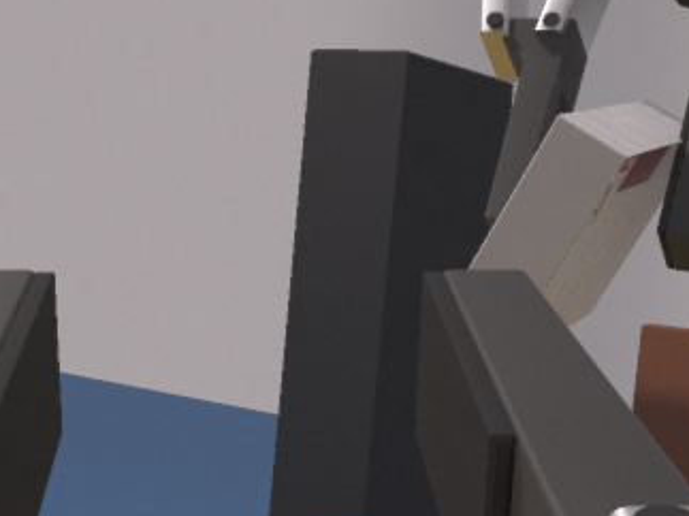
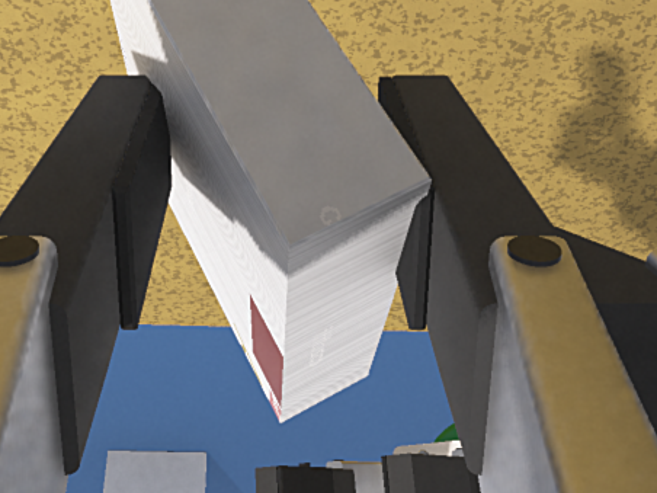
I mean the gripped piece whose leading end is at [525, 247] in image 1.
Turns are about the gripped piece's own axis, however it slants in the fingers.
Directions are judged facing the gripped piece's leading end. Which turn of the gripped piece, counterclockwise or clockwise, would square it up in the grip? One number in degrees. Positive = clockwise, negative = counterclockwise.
-28
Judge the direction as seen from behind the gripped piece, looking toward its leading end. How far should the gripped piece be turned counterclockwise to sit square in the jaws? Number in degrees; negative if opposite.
-28
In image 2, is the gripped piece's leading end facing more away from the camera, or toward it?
away
